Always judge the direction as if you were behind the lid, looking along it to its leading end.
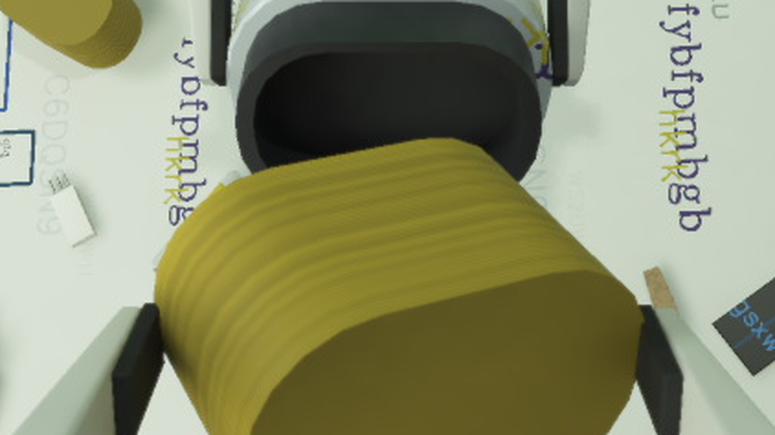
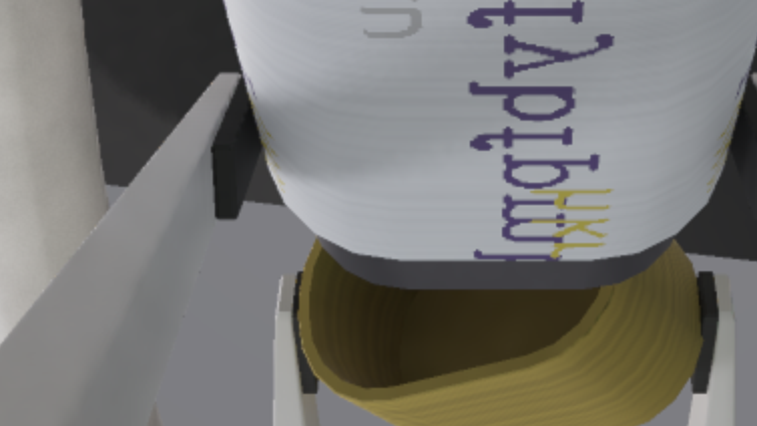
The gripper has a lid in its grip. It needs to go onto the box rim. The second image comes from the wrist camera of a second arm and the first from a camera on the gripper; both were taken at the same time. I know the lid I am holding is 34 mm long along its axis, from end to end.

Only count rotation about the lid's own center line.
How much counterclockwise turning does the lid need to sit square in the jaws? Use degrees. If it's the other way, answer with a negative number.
4

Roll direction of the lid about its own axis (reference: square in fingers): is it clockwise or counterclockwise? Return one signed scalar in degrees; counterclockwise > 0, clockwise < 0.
-4
